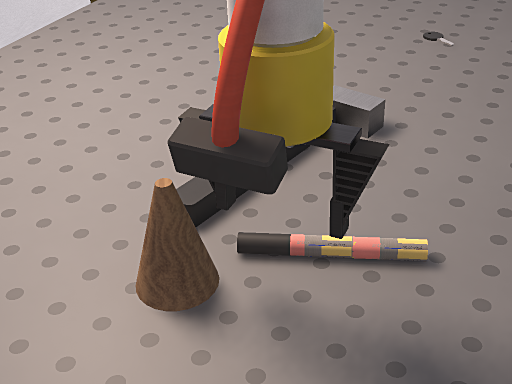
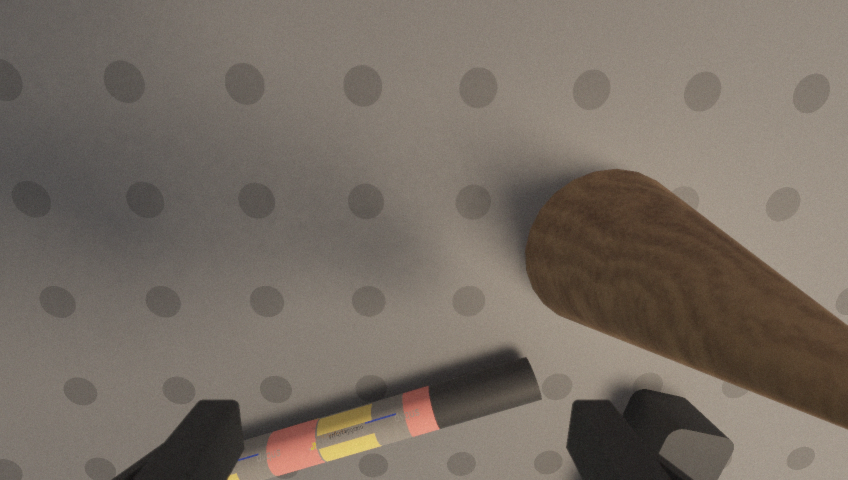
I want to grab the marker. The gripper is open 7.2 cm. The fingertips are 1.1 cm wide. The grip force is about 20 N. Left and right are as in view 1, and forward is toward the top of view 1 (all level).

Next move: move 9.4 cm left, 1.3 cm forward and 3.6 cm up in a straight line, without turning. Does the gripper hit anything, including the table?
Yes.
